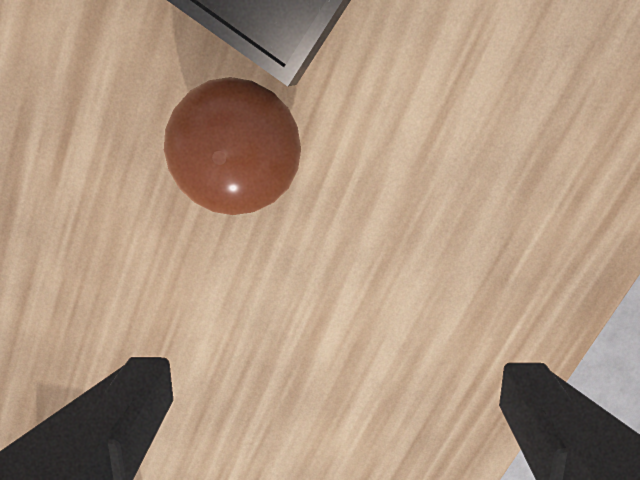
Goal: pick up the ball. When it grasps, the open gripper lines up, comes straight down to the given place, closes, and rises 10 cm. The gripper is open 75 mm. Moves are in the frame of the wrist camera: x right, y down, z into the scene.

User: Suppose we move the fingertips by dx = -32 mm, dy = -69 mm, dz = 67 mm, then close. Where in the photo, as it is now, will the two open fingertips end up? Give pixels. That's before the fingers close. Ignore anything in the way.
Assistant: (136, 138) and (343, 138)

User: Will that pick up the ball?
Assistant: Yes.
